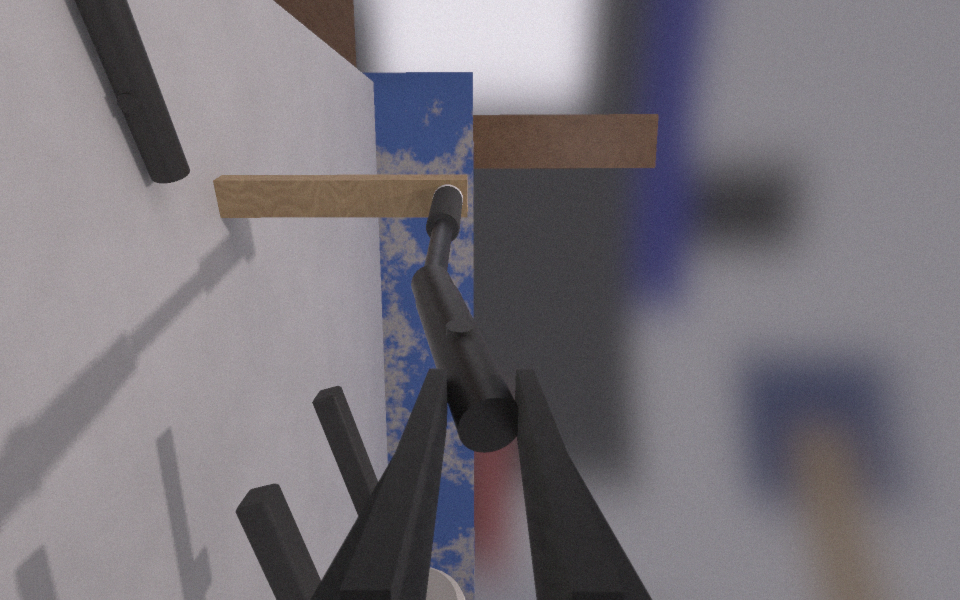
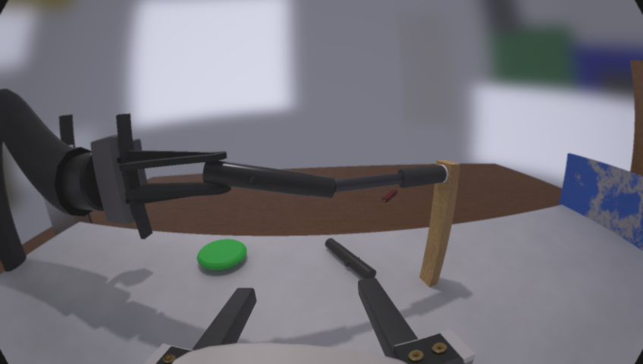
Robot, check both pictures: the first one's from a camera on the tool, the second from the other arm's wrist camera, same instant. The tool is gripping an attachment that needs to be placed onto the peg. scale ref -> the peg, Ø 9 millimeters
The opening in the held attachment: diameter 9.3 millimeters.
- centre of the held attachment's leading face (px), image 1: x=431, y=283
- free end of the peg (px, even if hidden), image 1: x=433, y=278
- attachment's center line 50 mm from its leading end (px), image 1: x=459, y=350
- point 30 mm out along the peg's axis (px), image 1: x=427, y=317
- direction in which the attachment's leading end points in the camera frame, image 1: [-0.22, -0.42, 0.88]
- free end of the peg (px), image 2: x=334, y=186
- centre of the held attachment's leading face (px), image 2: x=332, y=188
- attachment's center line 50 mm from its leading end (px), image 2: x=259, y=178
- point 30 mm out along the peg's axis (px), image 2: x=291, y=191
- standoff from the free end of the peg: 1.8 mm
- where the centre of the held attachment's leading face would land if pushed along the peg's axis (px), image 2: x=334, y=187
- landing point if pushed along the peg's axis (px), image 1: x=431, y=280

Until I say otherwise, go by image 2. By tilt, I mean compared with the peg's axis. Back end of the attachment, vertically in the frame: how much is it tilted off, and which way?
13°, up

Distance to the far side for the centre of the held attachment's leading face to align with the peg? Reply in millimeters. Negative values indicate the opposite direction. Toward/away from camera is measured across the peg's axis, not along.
0.6

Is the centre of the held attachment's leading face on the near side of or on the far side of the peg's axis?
near side

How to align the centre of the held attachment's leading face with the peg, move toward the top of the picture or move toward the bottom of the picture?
up

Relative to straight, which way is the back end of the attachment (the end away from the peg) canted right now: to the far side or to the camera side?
Camera side

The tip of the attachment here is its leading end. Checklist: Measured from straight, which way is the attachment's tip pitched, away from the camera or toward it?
The tip is pitched 3° away from the camera.

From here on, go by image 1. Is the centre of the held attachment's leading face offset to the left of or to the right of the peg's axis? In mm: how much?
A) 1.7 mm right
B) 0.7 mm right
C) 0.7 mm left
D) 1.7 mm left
C

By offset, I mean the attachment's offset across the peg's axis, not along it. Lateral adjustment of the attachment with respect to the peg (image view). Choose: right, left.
Right

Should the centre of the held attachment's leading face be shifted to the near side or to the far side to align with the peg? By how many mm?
near side, 1.1 mm

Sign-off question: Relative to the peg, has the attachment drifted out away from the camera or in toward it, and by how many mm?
Out away from the camera, 1.1 mm
